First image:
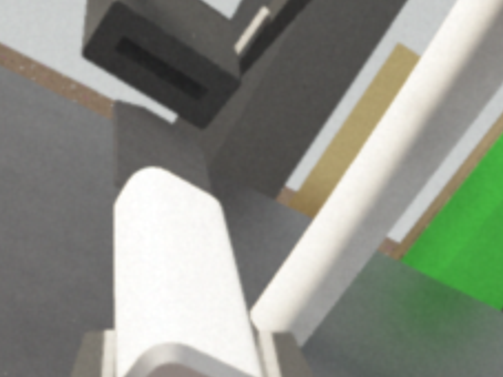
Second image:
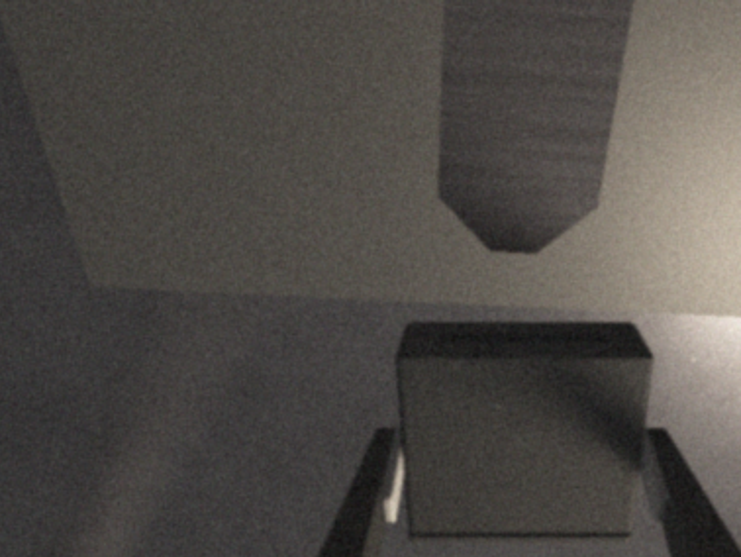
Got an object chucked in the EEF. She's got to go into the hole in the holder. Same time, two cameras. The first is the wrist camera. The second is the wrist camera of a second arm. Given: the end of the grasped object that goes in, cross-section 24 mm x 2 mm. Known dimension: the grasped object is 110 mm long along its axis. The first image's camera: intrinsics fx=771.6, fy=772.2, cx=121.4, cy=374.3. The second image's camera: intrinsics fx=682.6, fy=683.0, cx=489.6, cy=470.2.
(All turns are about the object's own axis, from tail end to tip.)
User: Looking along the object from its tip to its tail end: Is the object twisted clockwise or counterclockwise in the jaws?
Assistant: counterclockwise
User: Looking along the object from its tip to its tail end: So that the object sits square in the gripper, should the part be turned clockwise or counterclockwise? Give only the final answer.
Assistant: clockwise
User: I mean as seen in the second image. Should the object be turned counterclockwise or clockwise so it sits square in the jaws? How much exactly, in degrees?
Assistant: counterclockwise, 32 degrees
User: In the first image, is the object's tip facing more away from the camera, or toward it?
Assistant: away
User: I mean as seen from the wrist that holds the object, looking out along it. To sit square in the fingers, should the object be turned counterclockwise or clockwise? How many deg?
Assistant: counterclockwise, 32 degrees
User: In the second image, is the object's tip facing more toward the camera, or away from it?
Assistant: away
